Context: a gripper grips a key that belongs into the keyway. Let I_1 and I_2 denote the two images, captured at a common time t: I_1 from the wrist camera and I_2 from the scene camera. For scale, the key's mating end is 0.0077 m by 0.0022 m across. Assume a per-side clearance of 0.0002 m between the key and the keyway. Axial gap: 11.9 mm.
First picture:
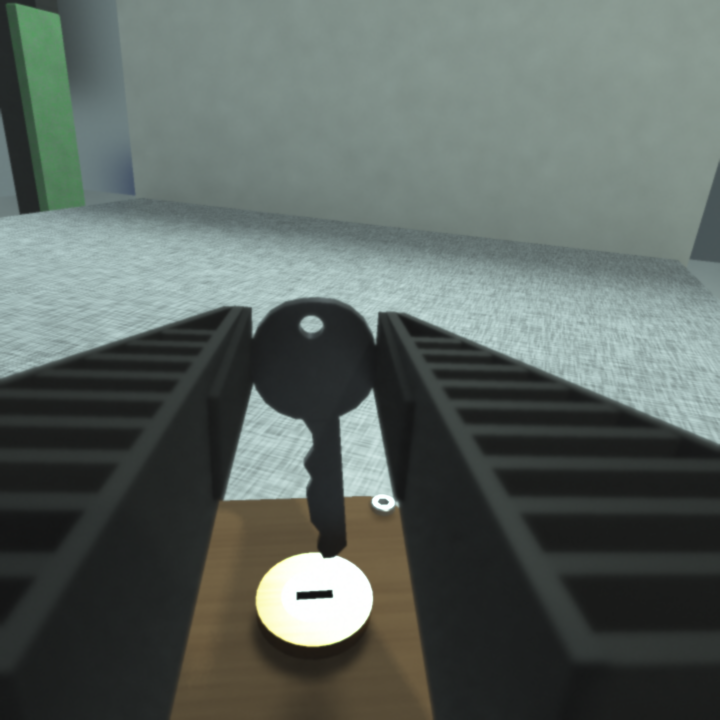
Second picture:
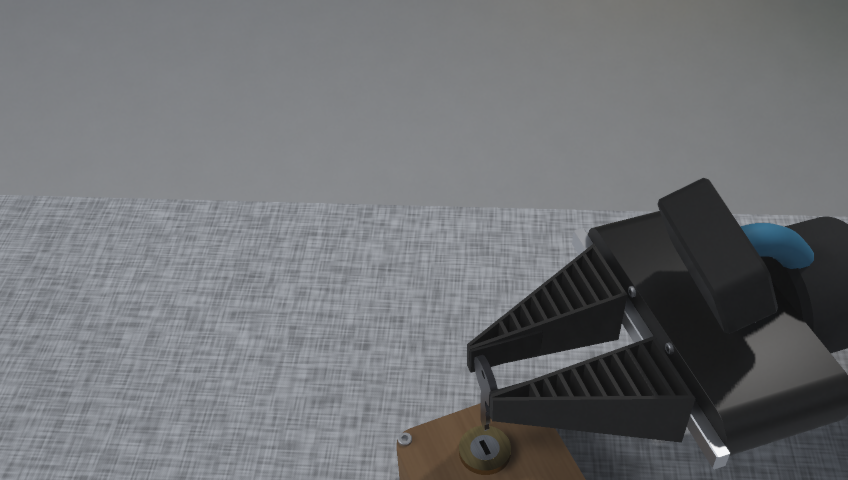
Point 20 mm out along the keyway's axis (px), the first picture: (317, 519)
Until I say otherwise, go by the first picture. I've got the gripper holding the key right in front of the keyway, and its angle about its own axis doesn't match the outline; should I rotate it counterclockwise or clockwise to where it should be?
Rotate it 4° counterclockwise.
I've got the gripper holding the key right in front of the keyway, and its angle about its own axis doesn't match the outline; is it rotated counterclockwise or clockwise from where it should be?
It's rotated 4° clockwise from where it should be.
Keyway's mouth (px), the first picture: (314, 595)
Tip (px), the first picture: (328, 555)
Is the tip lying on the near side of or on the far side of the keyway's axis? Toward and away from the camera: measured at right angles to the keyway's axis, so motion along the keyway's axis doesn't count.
Near side
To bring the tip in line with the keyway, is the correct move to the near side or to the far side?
Far side
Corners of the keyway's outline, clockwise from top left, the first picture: (295, 591), (333, 589), (334, 598), (295, 601)
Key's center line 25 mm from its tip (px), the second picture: (486, 401)
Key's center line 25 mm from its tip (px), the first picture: (320, 447)
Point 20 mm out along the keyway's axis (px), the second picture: (485, 423)
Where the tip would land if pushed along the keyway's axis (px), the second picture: (485, 442)
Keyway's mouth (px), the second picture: (484, 447)
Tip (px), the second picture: (485, 428)
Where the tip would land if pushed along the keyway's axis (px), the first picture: (326, 598)
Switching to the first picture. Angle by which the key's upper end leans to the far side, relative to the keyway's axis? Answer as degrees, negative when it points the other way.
2
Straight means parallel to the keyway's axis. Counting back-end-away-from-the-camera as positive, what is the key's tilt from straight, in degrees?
2 degrees
